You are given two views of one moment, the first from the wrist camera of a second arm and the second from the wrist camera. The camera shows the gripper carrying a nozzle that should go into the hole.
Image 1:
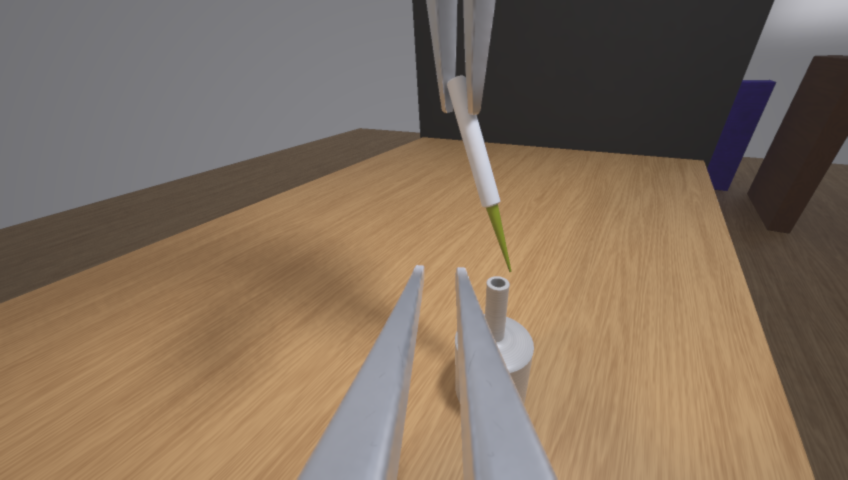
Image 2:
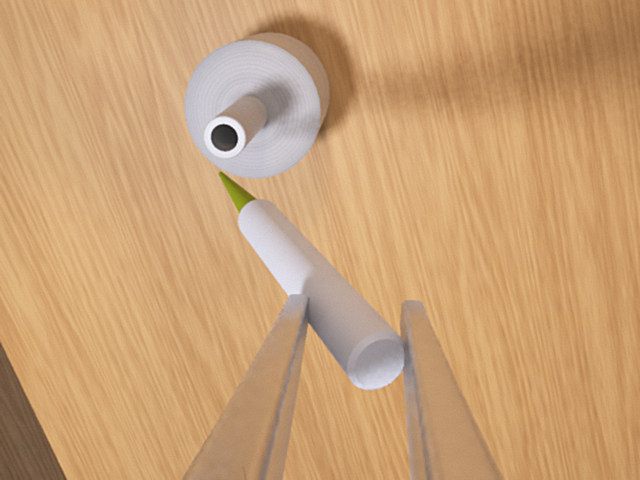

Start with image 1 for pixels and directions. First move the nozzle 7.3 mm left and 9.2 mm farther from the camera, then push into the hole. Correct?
No. That move goes the wrong way. Tilt the nozzle's back end 19.6 degrees right and 16.4 degrees closer to the camera, pivoting on its leading end. Move the nozzle 7.3 mm left and 9.2 mm closer to the camera. Then slide it straight in.
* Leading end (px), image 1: (510, 271)
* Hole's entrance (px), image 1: (498, 282)
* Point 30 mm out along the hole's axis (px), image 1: (501, 243)
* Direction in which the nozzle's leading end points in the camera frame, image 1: [0.30, 0.94, 0.14]
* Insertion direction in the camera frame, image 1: [0.06, 0.87, 0.50]
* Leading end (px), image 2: (220, 173)
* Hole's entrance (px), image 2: (224, 137)
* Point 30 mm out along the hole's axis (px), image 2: (202, 158)
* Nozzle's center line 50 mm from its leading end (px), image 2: (261, 222)
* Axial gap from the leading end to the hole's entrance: 3.3 mm
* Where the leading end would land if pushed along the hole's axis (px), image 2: (222, 171)
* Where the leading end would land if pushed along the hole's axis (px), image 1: (510, 275)
